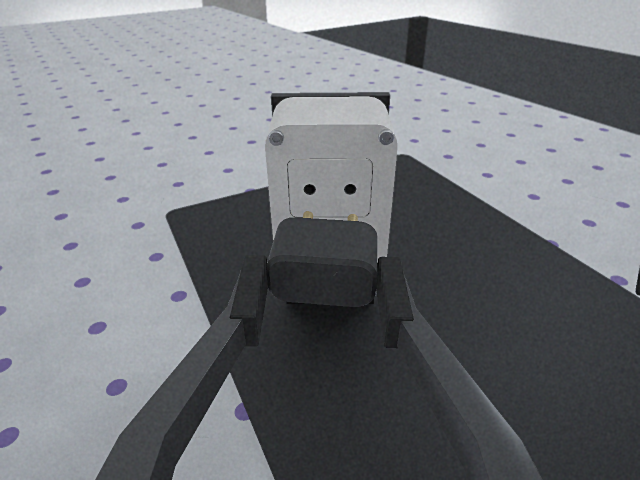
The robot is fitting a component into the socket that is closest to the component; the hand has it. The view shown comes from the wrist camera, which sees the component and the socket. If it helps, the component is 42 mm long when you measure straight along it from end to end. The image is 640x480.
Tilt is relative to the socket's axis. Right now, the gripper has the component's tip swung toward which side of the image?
Right

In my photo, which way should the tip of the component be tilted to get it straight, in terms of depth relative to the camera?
Away from the camera
